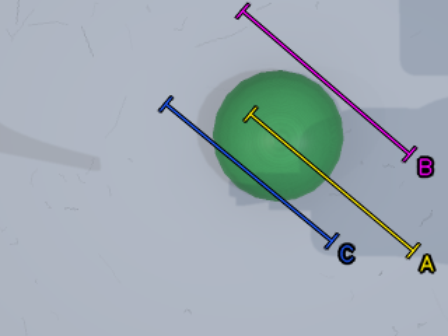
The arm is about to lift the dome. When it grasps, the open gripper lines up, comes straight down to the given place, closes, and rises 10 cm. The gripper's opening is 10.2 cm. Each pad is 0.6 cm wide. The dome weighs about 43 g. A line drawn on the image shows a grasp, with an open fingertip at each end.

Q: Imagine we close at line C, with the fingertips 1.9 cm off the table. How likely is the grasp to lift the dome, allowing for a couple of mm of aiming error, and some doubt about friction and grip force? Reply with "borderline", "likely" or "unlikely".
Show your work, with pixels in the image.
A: Open fingertips: (165, 104) and (331, 241)
Way in: clear.
The fingers overlap it by 0.8 cm from their tips.
They meet a corner or a slope.
That's too steep for friction to hold.
Answer: unlikely
